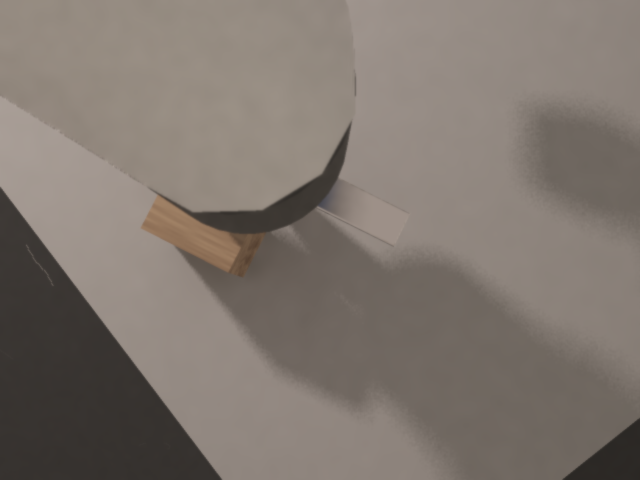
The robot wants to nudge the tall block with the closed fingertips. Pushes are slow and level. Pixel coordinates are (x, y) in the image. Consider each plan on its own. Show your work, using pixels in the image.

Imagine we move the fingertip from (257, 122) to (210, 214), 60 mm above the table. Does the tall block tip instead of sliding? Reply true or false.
Center of mass: (210, 228)
The push is 60 mm up, and the edge of the base is 14 mm past the center of mass.
Tipping takes table friction over about 0.2, and most tables have more.
Answer: true

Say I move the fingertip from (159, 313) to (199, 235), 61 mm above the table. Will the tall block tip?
Center of mass: (210, 228)
The push is 61 mm up, and the edge of the base is 14 mm past the center of mass.
Tipping takes table friction over about 0.2, and most tables have more.
Answer: Yes.
